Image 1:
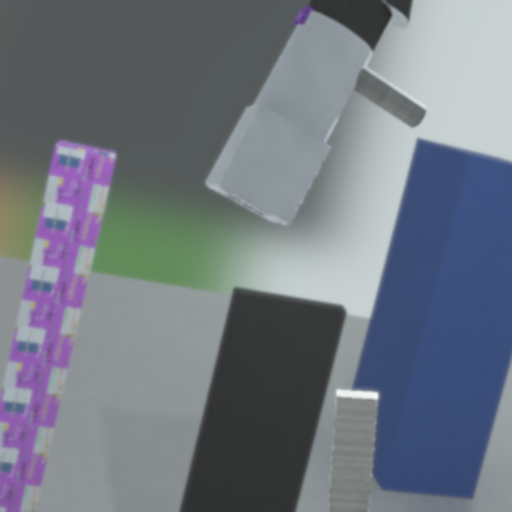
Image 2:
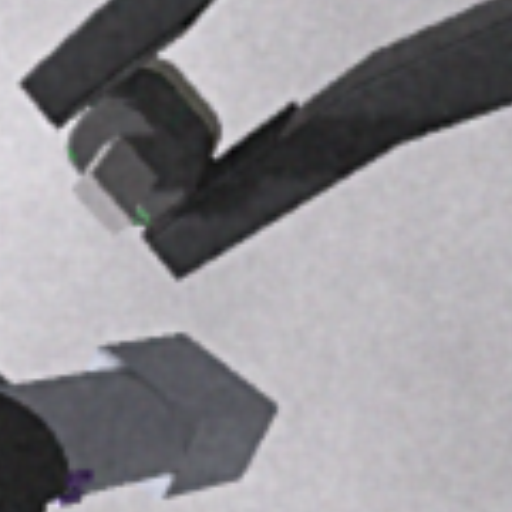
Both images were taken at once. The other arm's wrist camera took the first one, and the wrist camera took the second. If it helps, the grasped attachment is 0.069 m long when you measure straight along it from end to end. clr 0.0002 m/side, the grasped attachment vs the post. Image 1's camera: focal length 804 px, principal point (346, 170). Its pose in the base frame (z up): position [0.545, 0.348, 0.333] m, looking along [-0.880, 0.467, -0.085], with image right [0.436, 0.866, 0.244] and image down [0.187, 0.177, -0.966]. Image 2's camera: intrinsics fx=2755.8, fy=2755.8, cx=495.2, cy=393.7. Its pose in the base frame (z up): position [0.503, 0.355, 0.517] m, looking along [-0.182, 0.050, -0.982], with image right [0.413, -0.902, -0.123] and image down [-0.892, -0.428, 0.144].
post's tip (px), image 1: (357, 394)
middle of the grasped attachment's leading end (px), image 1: (246, 205)
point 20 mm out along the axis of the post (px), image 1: (369, 238)
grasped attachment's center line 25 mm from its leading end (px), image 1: (340, 29)
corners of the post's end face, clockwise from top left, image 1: (336, 389), (377, 392), (378, 398), (336, 396)
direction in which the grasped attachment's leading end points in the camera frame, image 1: [-0.45, 0.87, -0.18]
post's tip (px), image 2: (101, 205)
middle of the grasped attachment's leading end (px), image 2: (212, 405)
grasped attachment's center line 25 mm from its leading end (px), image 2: (8, 447)
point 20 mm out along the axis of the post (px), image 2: (65, 257)
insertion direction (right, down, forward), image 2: [-0.01, -0.26, 0.97]
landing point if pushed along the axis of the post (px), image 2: (238, 331)
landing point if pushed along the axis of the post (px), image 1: (234, 391)

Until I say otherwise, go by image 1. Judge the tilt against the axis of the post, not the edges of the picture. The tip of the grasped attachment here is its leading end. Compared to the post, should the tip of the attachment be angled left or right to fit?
Right.

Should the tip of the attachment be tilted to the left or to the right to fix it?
The tip should be tilted to the right.

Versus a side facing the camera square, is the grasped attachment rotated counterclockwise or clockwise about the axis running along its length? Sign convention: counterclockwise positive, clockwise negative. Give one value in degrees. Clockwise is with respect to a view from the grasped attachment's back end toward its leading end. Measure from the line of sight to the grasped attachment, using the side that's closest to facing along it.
16

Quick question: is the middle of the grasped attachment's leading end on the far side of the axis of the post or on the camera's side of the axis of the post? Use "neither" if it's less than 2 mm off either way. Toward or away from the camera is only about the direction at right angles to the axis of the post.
neither

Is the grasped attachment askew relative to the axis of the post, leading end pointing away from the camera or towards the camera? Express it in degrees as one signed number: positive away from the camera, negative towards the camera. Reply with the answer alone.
-16

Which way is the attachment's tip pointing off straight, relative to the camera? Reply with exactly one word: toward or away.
toward

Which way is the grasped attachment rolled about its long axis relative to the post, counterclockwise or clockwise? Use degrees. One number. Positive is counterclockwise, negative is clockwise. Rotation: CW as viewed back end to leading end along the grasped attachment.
21

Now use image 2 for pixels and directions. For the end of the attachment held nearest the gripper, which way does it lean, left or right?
left

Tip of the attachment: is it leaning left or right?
Right.
